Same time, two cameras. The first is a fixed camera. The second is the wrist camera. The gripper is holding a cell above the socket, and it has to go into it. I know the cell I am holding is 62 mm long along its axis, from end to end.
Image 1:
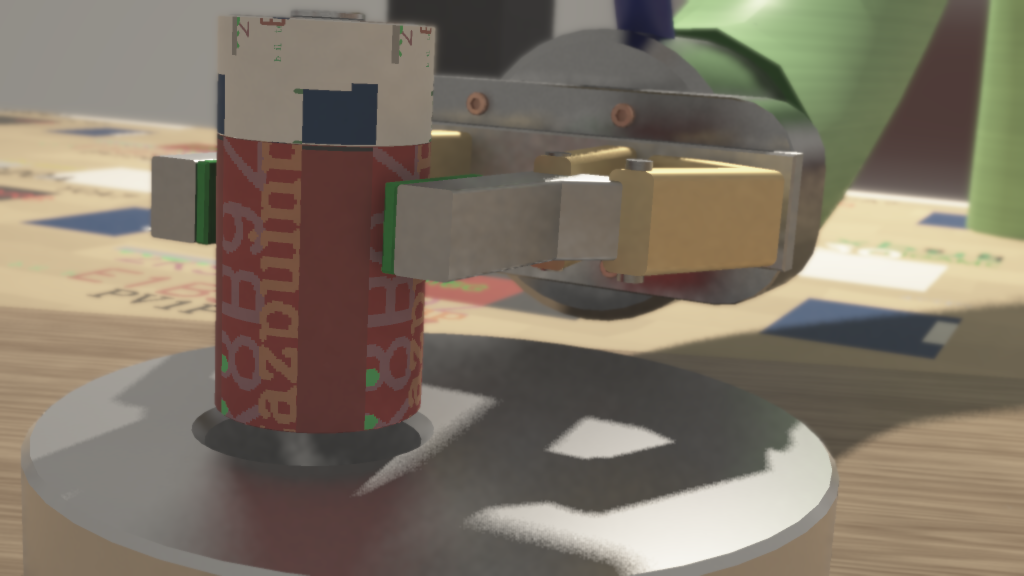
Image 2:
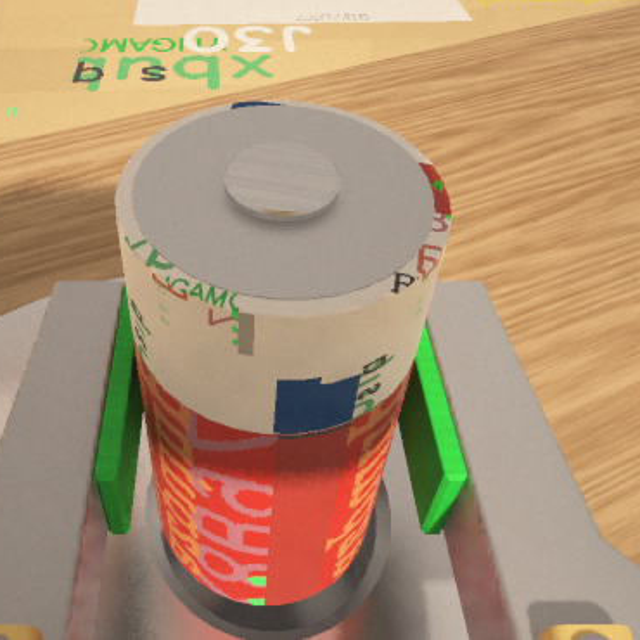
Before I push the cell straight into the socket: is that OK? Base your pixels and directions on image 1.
Yes. It's lined up and straight, so push it straight in.
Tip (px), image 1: (318, 403)
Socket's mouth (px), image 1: (314, 425)
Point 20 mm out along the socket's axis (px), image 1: (317, 306)
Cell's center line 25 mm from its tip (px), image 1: (322, 251)
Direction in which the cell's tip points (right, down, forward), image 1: [-0.05, 0.98, 0.19]
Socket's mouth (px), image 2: (267, 500)
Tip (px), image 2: (263, 487)
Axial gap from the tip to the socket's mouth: 4.0 mm
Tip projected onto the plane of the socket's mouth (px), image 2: (262, 499)
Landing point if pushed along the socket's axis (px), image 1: (318, 426)
